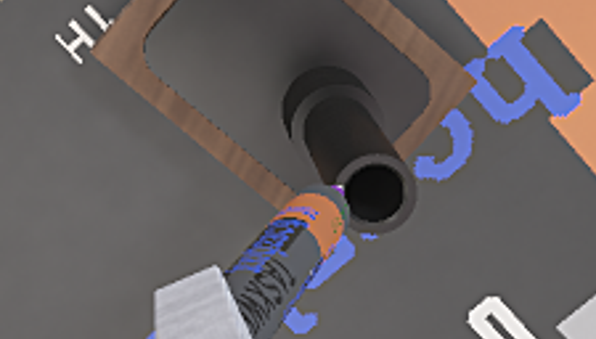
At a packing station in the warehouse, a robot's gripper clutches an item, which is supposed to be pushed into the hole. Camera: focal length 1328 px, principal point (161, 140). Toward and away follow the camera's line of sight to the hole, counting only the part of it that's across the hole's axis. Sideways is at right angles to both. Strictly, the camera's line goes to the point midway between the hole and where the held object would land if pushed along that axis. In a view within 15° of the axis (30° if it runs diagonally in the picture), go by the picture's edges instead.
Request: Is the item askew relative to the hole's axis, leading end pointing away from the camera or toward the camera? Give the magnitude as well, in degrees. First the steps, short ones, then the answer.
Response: Leading end at (340, 187)
50 mm back along its center line: (250, 300)
If it were straight, that would be at (410, 330)
The difference has a component of 88.5 px toward the camera
At about 9.2 px/mm, that's 88.5 / 9.2 = 9.6 mm
Its back end leans asin(9.6 / 50) = 11° that way, so its leading end points away from the camera
Answer: 11 deg away
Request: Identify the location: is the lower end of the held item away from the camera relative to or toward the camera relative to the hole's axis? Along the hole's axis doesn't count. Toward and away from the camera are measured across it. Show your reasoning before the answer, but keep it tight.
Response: Leading end at (340, 187), hole at (375, 195)
Gap along the axis ≈ 2.6 mm
Pushed straight in, it lands at (337, 182)
Its miss has a component of 28.4 px toward the camera
Scale that way ≈ 6.82 px/mm
Offset = 28.4 / 6.82 = 4.2 mm
Answer: toward
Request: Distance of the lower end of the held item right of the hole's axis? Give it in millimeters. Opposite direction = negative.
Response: -3.8
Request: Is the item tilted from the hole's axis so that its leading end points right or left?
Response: right
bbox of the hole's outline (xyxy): [345, 166, 404, 223]
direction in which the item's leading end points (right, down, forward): [0.31, -0.20, 0.93]
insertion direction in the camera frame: [-0.01, -0.25, 0.97]
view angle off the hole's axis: 20 deg
